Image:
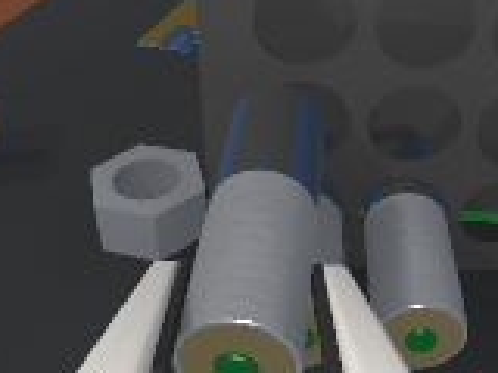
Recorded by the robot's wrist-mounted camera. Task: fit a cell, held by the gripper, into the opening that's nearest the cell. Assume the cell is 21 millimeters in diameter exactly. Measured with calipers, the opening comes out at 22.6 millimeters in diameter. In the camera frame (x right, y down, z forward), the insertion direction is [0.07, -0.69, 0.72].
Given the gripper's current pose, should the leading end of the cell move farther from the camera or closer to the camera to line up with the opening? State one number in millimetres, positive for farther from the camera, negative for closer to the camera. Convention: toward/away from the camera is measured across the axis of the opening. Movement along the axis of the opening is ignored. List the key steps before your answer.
Tip at [278, 126], opening at [302, 122]
Gap along the axis ≈ 7.9 mm
Pushed straight in, it lands at [279, 107]
Its miss has a component of 14.3 px closer to the camera
Scale that way ≈ 3.58 px/mm
Offset = 14.3 / 3.58 = 4.0 mm
Answer: 4.0
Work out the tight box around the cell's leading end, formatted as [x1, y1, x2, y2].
[232, 85, 324, 163]
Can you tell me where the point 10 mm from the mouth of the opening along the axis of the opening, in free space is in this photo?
[302, 146]
